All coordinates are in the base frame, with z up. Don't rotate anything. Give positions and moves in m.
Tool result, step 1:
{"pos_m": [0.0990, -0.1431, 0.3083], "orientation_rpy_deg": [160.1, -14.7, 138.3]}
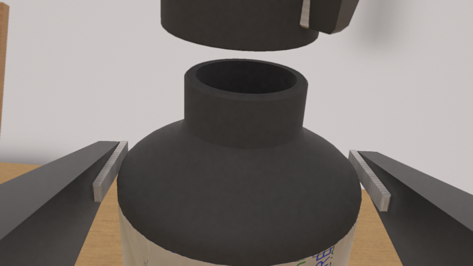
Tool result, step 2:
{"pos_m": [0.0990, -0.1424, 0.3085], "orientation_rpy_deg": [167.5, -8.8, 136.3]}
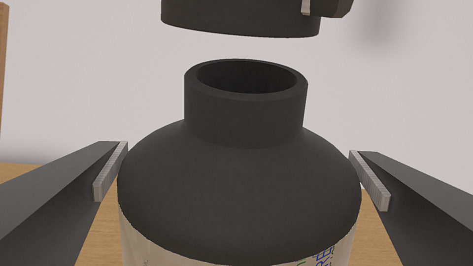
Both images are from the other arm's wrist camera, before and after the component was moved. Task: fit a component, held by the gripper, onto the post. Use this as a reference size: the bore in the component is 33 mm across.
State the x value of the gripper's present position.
0.0990
